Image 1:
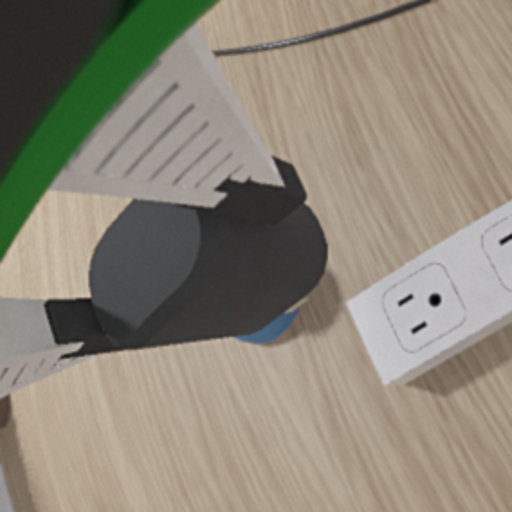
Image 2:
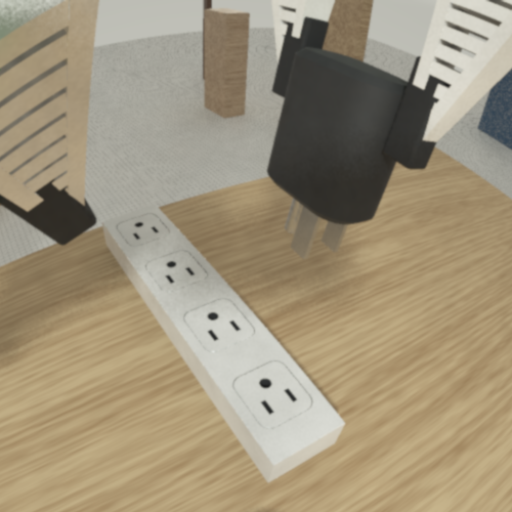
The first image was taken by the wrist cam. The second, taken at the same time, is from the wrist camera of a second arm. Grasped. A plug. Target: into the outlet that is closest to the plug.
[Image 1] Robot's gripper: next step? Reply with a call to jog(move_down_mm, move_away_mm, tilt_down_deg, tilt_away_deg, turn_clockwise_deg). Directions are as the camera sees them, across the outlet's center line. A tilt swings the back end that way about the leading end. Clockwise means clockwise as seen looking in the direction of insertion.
jog(0.0, 0.2, -7, 6, 1)

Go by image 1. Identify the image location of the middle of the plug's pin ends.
(303, 270)

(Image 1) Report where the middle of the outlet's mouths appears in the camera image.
(422, 307)

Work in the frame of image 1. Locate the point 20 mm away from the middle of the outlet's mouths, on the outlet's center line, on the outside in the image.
(402, 301)

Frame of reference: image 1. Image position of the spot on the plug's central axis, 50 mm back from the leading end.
(162, 260)

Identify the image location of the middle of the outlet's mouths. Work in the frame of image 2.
(272, 392)

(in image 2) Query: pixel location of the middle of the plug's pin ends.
(303, 240)

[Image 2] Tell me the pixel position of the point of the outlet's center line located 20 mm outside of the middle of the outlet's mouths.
(278, 366)

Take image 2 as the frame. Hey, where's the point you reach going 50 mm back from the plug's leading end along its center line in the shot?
(353, 85)

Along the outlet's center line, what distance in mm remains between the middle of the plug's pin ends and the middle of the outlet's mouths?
83.8 mm

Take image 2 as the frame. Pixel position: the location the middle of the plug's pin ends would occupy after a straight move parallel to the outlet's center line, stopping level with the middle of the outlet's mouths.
(272, 392)

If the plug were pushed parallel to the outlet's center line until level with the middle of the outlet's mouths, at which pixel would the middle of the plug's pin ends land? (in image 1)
(423, 307)
